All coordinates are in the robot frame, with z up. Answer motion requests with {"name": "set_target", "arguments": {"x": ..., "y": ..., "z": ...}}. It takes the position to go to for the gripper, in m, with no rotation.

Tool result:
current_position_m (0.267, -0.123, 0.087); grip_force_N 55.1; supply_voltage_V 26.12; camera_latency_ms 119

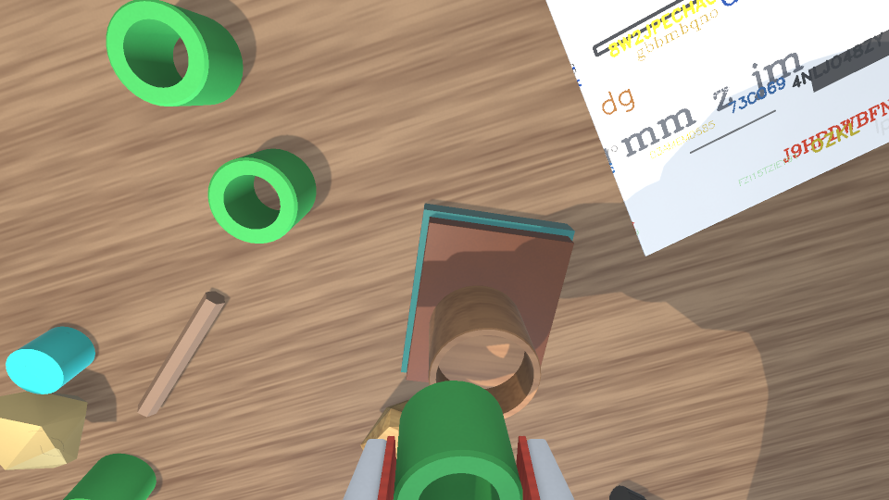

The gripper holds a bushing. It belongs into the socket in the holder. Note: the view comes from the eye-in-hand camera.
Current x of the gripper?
0.267 m
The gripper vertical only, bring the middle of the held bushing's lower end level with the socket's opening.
{"name": "set_target", "arguments": {"x": 0.267, "y": -0.123, "z": 0.066}}
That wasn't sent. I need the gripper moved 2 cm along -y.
{"name": "set_target", "arguments": {"x": 0.267, "y": -0.143, "z": 0.087}}
